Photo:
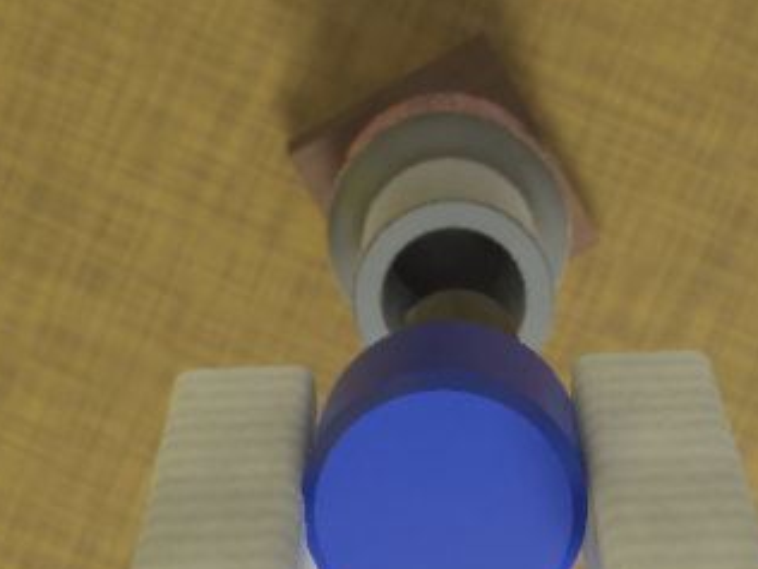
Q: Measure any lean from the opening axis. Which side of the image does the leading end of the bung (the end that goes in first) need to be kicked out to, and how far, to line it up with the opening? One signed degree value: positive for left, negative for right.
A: 2°

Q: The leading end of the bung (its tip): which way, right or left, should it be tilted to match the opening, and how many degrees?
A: Left, 2°

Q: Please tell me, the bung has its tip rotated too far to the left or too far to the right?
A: Too far to the right.

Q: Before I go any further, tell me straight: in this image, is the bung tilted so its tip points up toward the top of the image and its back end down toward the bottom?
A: Yes
